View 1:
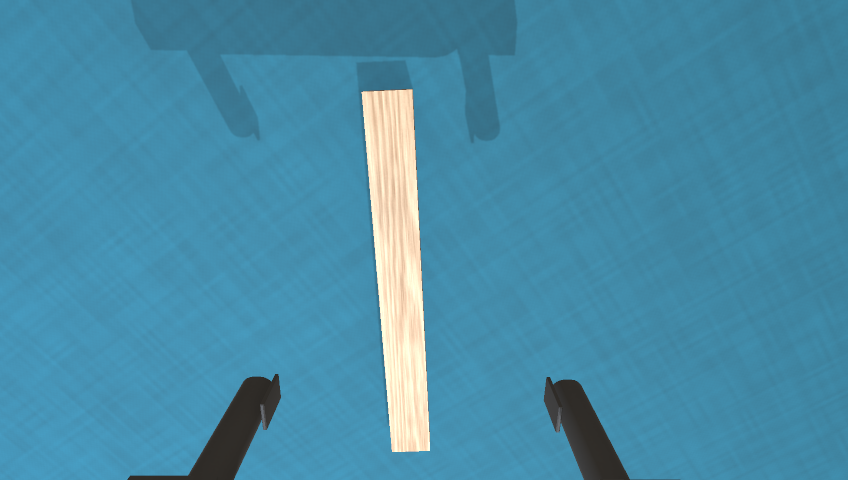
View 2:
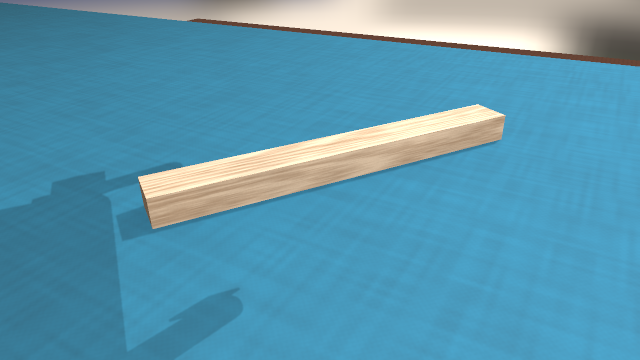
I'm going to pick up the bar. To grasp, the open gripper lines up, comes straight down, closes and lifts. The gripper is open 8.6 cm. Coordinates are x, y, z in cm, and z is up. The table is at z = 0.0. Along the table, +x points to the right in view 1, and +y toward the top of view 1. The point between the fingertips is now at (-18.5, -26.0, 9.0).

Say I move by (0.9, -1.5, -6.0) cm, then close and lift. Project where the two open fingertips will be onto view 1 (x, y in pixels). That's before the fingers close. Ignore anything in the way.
(340, 331) and (528, 333)

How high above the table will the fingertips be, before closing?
3.0 cm

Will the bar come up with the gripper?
No.

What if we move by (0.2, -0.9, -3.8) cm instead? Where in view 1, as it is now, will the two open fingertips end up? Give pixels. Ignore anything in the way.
(313, 344) and (524, 347)

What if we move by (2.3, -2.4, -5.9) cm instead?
(372, 348) and (558, 350)
